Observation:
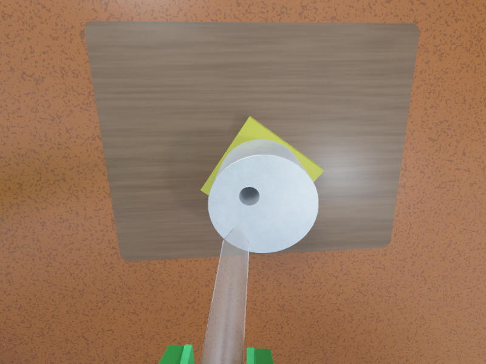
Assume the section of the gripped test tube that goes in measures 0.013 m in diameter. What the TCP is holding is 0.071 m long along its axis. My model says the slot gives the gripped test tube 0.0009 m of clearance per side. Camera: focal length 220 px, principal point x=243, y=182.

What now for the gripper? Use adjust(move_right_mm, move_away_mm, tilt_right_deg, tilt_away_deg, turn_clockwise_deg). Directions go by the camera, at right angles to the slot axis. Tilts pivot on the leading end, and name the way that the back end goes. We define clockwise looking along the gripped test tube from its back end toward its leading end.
adjust(5.5, 2.8, 1, -13, 0)
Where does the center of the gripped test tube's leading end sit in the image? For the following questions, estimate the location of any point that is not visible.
x=238, y=226
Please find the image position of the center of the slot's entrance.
x=249, y=196
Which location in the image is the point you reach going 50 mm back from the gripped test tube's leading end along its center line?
x=225, y=334
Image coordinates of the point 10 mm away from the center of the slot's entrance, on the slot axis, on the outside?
x=249, y=202
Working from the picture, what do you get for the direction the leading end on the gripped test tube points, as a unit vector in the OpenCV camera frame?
[0.07, -0.56, 0.83]
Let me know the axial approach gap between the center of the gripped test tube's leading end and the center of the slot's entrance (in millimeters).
44 mm
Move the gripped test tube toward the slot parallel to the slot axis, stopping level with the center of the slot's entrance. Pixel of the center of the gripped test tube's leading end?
x=241, y=192
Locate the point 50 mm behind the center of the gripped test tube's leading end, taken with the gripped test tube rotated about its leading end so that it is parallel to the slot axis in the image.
x=228, y=314
